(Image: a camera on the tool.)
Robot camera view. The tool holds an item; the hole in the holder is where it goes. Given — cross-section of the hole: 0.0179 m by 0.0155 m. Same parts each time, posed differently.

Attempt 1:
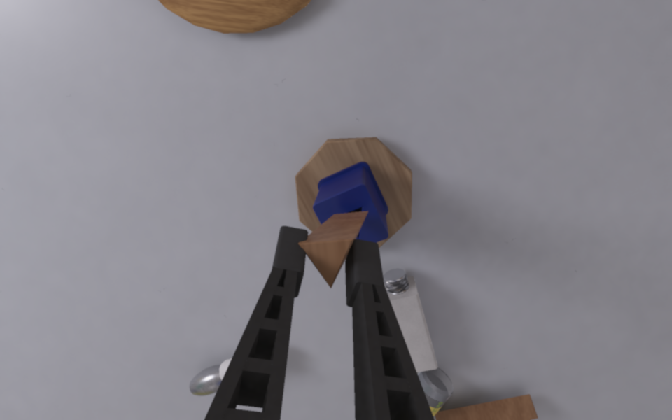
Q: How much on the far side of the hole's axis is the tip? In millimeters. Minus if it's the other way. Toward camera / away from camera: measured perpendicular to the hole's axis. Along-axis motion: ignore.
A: -2.9

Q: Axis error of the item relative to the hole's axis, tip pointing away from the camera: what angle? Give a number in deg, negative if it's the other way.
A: 14

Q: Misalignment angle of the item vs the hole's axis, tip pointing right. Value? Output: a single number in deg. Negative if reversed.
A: 5
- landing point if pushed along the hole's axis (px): [352, 217]

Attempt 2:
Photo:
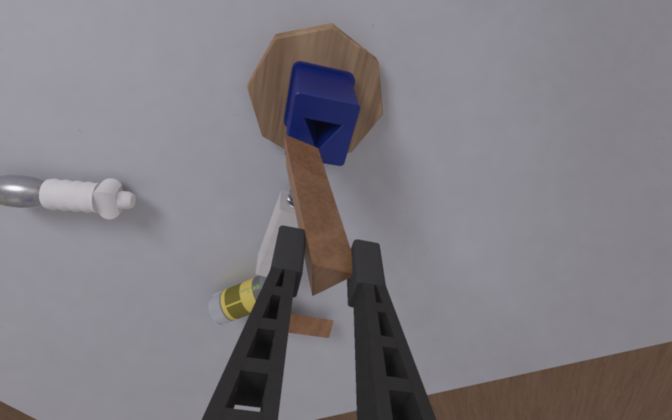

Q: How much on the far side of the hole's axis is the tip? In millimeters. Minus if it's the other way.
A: 3.9

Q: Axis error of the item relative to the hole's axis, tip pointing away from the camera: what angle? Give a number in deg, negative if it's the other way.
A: -6

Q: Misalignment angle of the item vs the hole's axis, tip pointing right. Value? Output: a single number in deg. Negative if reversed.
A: -8
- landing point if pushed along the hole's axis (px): [296, 140]

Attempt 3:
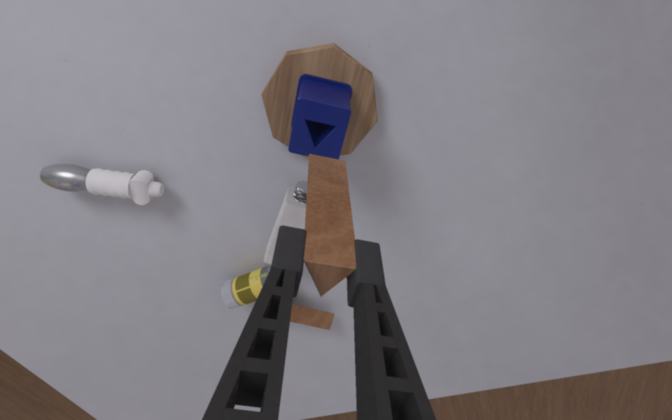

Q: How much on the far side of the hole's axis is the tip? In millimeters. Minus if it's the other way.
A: 0.6

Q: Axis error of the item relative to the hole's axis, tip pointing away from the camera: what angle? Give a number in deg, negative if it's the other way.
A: 1

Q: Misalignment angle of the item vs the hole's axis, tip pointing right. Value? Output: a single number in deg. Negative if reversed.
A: -2
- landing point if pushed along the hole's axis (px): [326, 133]

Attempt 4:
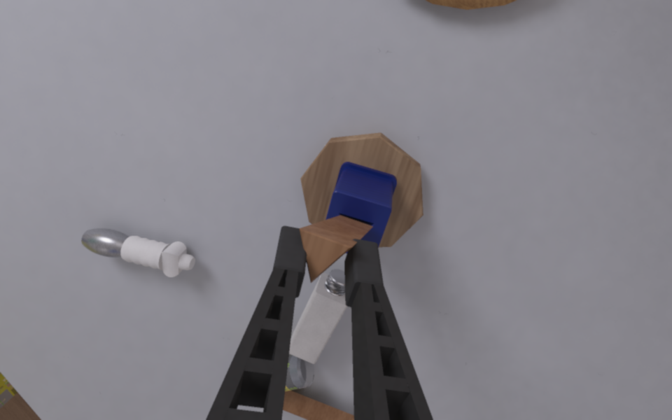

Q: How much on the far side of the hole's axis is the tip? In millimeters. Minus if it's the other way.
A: 0.0

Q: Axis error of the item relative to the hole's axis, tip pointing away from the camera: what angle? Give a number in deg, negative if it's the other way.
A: 22

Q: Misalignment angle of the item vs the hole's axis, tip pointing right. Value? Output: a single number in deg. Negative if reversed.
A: 6
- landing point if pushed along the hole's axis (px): [354, 227]

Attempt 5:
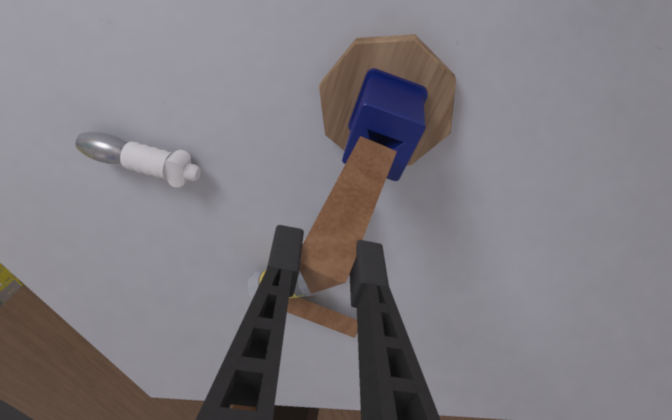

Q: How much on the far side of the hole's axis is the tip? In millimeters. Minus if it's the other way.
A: -0.4

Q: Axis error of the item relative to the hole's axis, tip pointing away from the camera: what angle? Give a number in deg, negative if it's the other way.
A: -6

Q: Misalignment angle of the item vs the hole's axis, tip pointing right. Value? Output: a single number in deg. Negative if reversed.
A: 10
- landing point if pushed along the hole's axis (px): [376, 144]

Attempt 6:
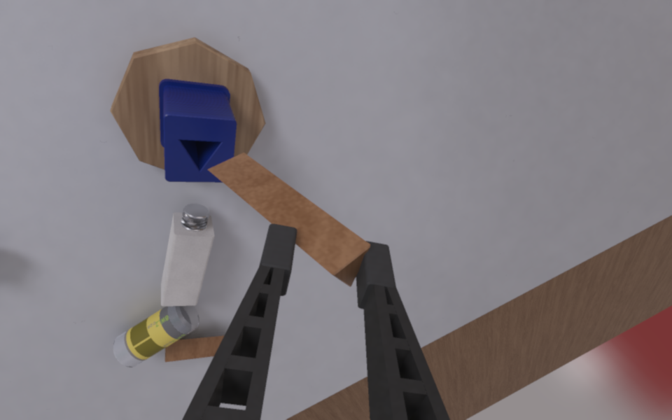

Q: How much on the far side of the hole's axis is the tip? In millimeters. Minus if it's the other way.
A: 0.3

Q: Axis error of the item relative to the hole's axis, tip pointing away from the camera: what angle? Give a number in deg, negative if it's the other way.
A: -4

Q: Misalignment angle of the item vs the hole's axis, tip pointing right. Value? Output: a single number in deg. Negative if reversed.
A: -24
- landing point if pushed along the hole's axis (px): [222, 149]

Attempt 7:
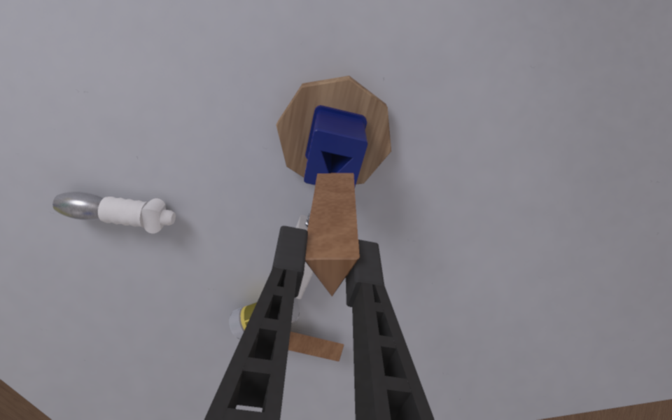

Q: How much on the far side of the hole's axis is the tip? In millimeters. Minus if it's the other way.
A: -2.8

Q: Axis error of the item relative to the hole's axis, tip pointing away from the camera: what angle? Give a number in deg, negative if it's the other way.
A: 5

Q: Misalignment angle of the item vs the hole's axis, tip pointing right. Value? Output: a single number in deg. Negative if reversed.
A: 1
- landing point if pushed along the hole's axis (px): [336, 158]

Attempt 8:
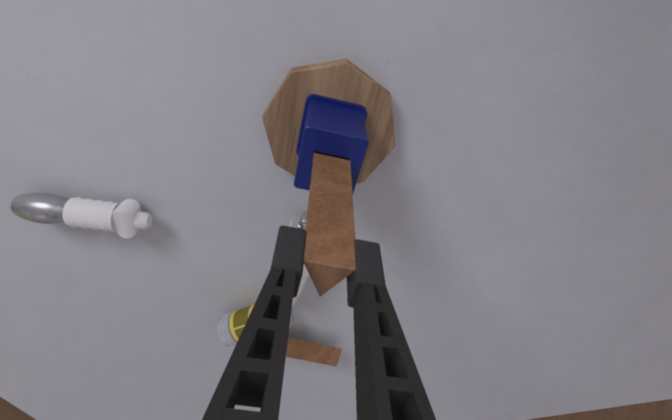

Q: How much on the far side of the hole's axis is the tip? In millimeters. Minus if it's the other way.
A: 0.0

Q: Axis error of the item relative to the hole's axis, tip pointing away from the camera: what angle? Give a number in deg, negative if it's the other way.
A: 0

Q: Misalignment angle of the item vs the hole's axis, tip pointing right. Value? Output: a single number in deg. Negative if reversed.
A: 0
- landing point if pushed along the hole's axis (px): [329, 164]
